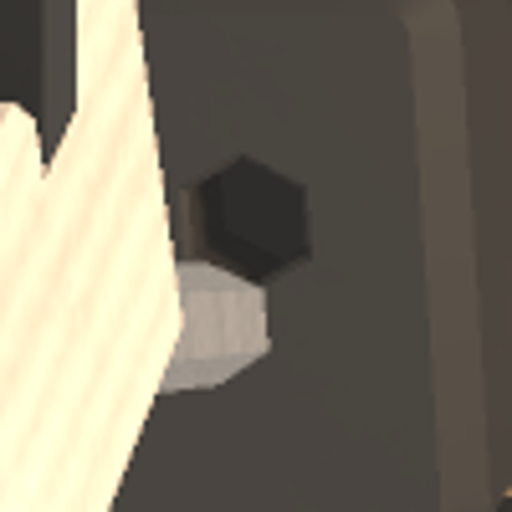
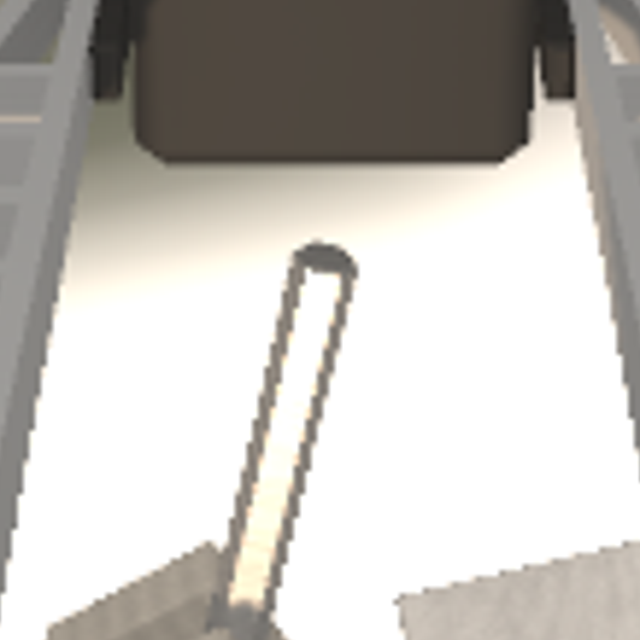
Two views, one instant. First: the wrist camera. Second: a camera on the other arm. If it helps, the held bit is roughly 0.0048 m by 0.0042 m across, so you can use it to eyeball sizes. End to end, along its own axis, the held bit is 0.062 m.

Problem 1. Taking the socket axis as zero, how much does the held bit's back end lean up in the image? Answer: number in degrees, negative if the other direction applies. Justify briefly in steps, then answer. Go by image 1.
Leading end at (215, 323)
10 mm back along its center line: (136, 329)
If it were straight, that would be at (148, 384)
The difference has a component of 53.8 px up in the image
At about 26.37 px/mm, that's 53.8 / 26.37 = 2.0 mm
Its back end leans asin(2.0 / 10) = 12° that way, so its leading end points down in the image
Final answer: 12
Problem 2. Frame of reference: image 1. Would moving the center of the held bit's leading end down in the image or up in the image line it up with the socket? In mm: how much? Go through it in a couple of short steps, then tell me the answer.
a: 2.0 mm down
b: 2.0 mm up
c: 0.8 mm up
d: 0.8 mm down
Leading end at (215, 323), socket at (245, 223)
Gap along the axis ≈ 10.2 mm
Pushed straight in, it lands at (274, 269)
Its miss has a component of 46.4 px down in the image
Scale that way ≈ 23.09 px/mm
Offset = 46.4 / 23.09 = 2.0 mm
Final answer: b
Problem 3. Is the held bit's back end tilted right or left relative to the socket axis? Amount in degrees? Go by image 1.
left, 2 degrees
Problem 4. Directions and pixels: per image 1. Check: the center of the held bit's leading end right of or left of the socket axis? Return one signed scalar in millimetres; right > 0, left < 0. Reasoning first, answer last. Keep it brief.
Leading end at (215, 323), socket at (245, 223)
Gap along the axis ≈ 10.2 mm
Pushed straight in, it lands at (274, 269)
Its miss has a component of 25.1 px right
Scale that way ≈ 23.71 px/mm
Offset = 25.1 / 23.71 = 1.1 mm
Final answer: 1.1
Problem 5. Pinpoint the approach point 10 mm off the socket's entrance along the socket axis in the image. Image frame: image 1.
(185, 273)
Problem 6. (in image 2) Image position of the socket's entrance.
(297, 118)
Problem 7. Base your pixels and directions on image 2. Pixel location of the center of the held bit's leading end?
(326, 256)
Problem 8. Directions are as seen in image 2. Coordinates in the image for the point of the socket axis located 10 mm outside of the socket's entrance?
(298, 246)
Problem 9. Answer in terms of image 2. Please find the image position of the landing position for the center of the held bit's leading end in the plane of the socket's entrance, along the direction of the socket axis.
(326, 125)
